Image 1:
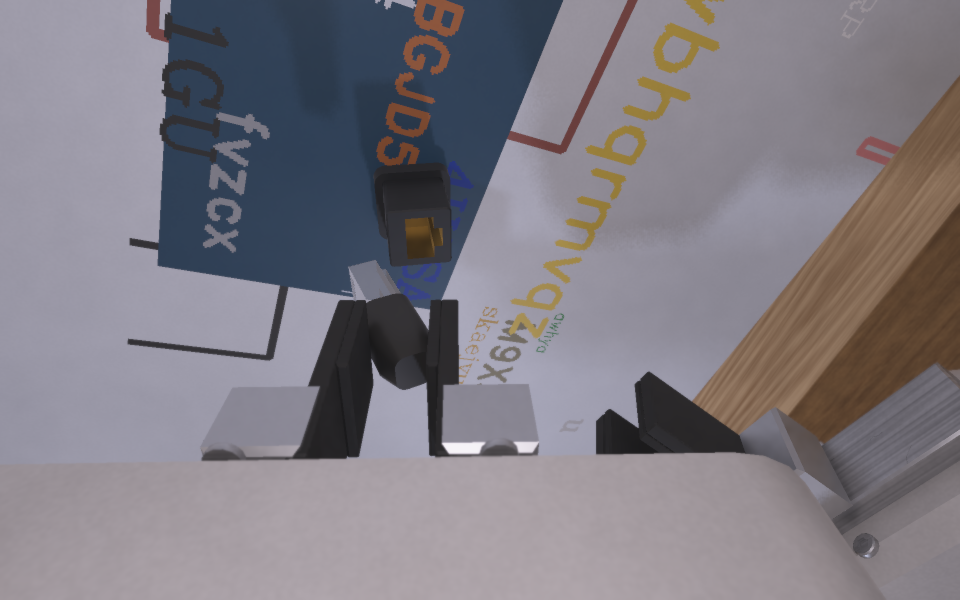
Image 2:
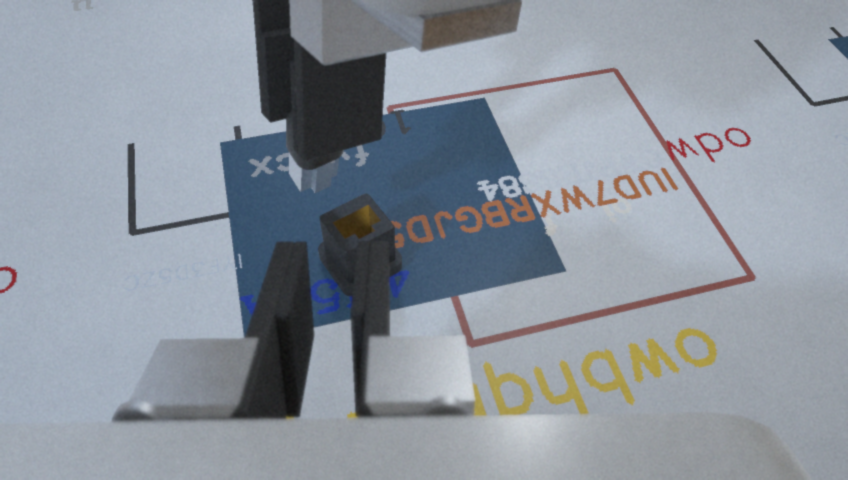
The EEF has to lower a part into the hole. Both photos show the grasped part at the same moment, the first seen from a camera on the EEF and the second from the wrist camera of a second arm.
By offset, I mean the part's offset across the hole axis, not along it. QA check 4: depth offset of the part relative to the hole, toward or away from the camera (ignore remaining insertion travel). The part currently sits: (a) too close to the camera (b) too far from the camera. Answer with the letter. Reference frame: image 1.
b
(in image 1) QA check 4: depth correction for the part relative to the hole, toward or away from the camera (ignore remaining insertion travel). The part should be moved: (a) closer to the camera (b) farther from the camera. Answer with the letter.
a
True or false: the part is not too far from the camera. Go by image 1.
False
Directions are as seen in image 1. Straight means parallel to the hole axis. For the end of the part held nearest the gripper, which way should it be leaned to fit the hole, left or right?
left
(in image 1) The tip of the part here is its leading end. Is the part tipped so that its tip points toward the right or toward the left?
Its tip points toward the left.
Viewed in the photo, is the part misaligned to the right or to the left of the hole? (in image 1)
Left
